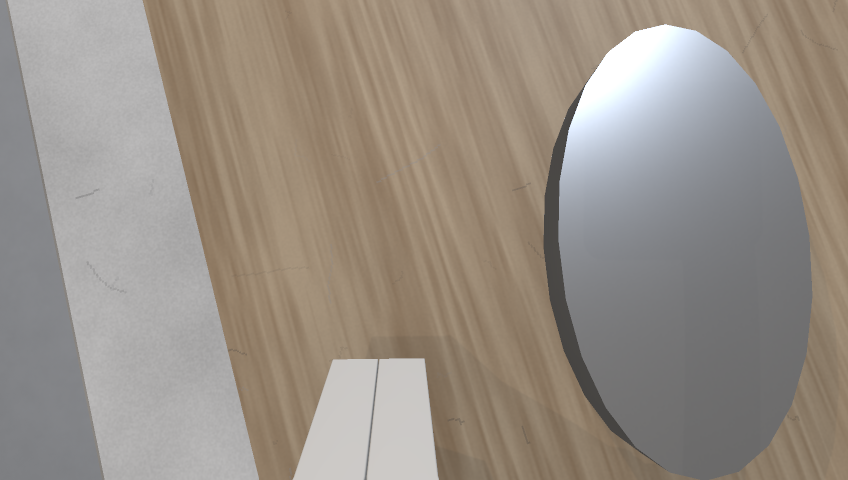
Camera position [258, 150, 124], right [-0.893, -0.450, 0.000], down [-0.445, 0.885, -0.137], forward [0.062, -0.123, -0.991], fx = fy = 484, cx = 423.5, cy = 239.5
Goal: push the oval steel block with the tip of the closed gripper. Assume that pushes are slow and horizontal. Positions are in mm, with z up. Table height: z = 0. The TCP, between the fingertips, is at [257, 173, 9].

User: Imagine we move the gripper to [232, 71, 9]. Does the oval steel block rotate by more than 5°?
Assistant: Yes

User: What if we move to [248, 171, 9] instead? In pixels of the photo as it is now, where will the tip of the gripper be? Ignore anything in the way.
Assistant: [421, 411]

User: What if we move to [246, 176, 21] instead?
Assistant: [416, 453]
